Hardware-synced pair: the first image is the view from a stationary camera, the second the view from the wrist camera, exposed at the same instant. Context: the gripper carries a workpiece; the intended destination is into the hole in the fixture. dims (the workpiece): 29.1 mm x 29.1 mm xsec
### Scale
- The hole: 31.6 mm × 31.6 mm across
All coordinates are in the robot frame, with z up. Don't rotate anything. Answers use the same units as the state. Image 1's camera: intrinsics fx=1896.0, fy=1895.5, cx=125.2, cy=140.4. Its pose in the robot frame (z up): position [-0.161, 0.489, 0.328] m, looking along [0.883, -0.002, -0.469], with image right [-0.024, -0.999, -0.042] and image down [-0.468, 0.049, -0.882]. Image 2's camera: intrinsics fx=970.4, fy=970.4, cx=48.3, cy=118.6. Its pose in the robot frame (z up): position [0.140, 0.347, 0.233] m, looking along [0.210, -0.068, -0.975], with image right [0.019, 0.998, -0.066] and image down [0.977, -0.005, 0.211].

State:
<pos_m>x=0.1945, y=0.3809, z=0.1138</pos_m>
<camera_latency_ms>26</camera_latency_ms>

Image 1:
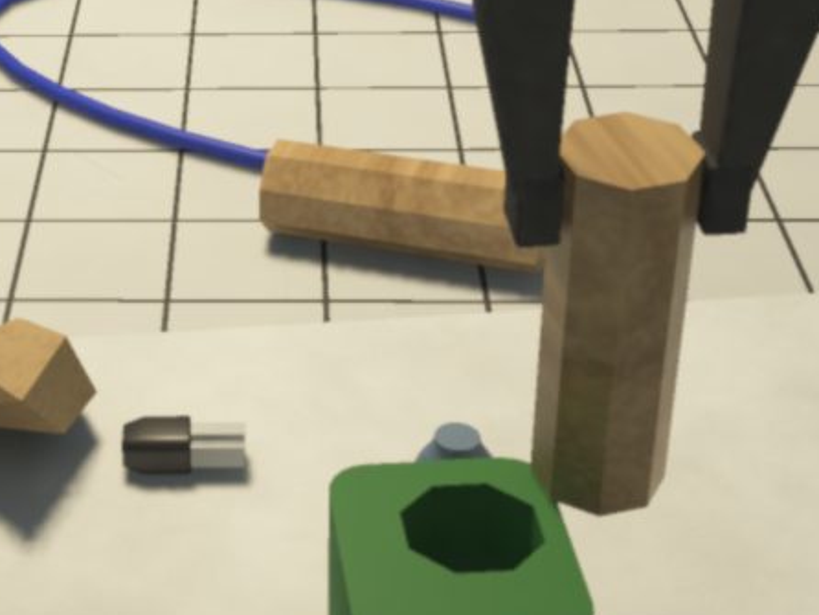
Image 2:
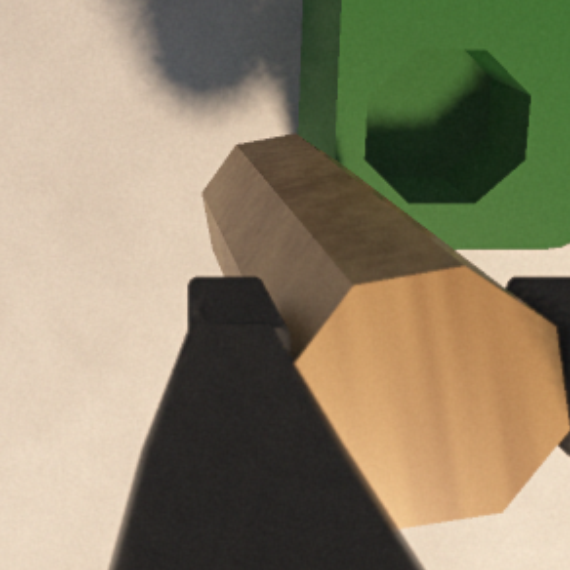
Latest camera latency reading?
26 ms
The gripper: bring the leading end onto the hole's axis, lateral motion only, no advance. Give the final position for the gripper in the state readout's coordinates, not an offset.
x=0.1784, y=0.4139, z=0.1138
